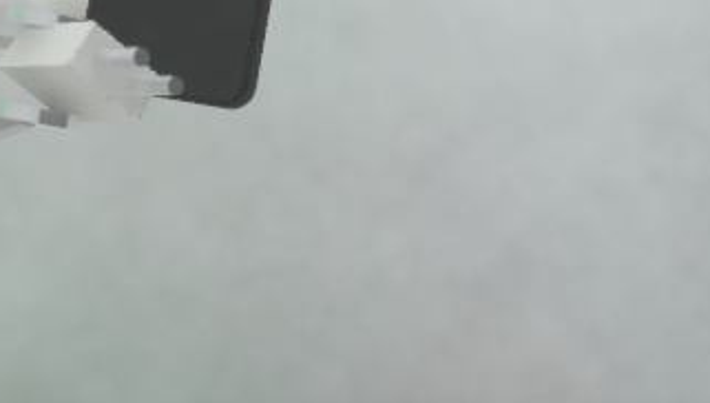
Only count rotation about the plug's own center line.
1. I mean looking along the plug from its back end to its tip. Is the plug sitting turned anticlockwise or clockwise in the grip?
Anticlockwise
